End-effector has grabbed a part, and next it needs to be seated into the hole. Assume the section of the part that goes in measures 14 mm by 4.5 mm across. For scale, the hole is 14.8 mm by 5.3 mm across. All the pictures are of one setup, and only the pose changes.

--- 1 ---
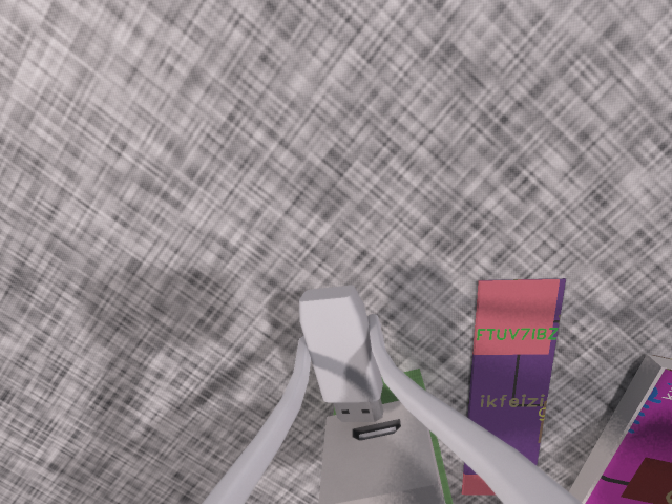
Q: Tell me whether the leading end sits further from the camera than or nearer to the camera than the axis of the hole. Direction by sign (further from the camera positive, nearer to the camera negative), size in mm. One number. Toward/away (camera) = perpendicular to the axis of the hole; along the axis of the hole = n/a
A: 3.7
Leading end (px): (359, 417)
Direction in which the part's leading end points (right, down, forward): [0.23, 0.92, 0.33]

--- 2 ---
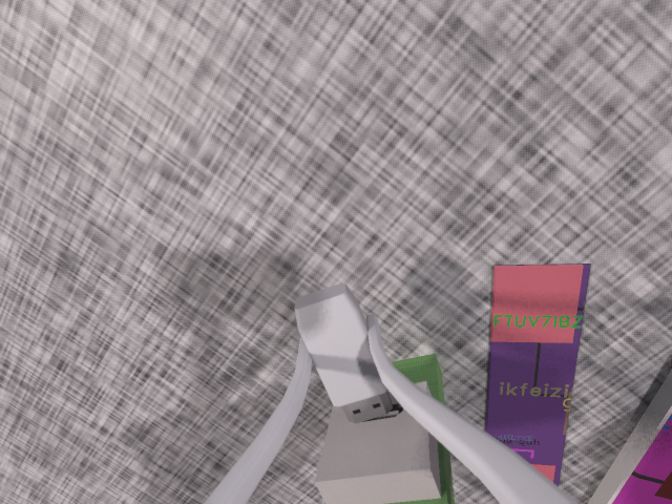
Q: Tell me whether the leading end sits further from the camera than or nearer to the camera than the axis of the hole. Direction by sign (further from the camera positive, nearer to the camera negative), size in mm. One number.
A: 0.7
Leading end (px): (370, 414)
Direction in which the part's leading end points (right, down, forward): [0.35, 0.88, 0.33]

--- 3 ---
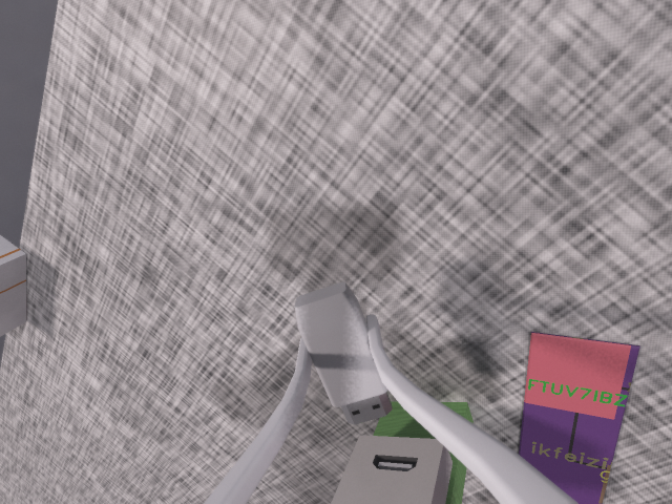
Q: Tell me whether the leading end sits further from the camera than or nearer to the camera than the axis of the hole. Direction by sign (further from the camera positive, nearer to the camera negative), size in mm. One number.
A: -1.7
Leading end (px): (370, 415)
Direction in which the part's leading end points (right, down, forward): [0.34, 0.89, 0.30]

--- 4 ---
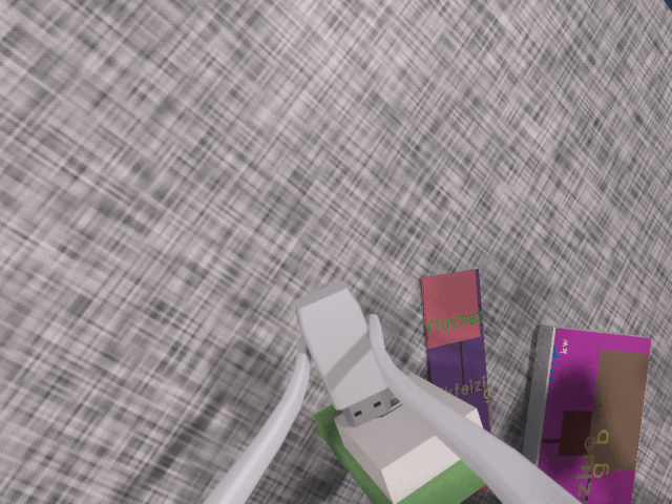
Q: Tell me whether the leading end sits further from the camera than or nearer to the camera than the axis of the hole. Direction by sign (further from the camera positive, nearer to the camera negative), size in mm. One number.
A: -2.1
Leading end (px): (370, 415)
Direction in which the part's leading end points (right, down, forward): [0.34, 0.89, 0.30]

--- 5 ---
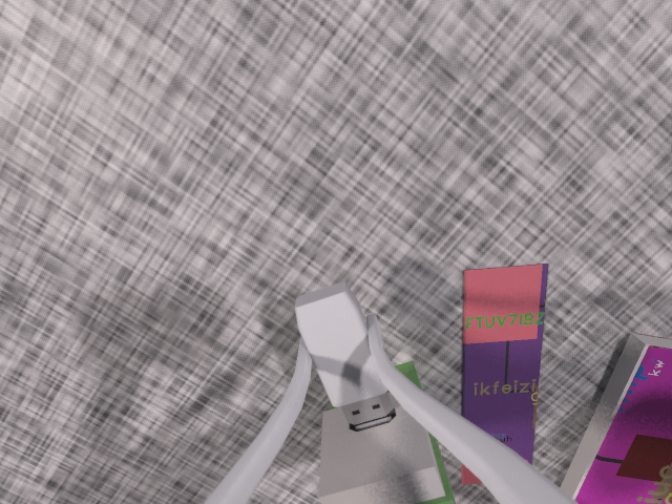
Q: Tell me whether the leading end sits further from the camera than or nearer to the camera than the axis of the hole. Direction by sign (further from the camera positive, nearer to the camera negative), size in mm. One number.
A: 0.0
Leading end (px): (370, 415)
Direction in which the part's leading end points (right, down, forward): [0.34, 0.89, 0.30]

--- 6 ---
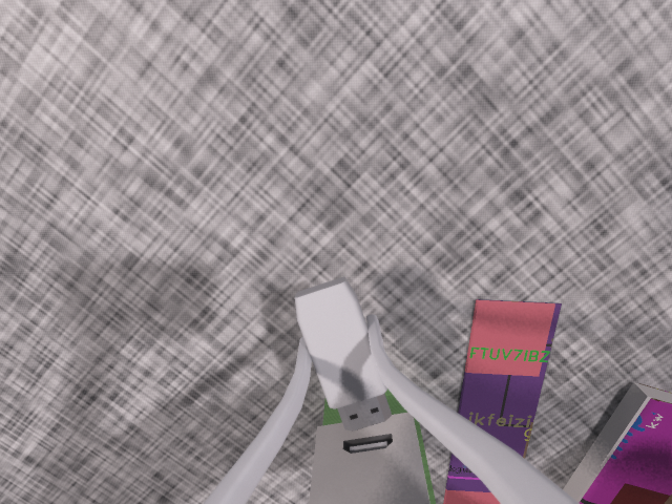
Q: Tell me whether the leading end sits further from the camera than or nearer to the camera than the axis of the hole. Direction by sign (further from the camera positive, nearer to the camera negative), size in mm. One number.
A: -0.4
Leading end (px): (368, 422)
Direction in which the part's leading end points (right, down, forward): [0.32, 0.94, 0.15]

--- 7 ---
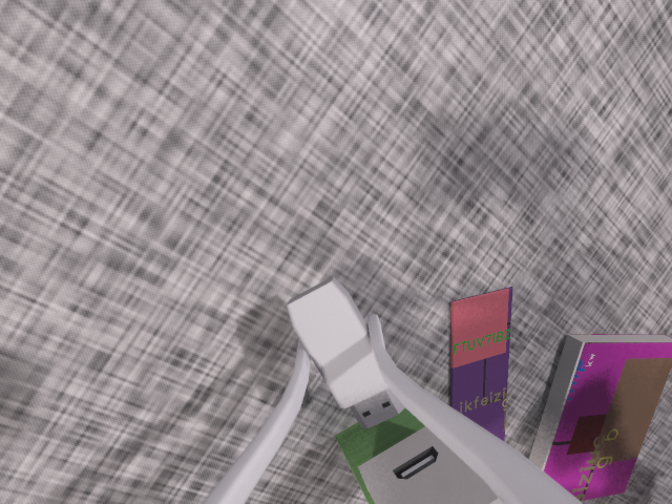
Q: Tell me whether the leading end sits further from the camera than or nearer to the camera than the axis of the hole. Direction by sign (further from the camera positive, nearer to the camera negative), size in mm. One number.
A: -0.6
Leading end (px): (383, 417)
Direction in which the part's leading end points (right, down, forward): [0.49, 0.87, 0.10]

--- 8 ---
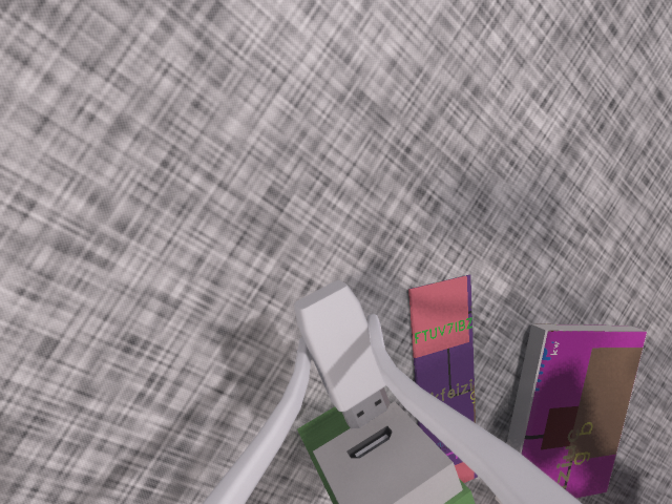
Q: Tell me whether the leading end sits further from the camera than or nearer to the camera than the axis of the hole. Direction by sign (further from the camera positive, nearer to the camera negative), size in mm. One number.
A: 0.9
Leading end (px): (370, 415)
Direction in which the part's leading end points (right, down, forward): [0.34, 0.89, 0.30]
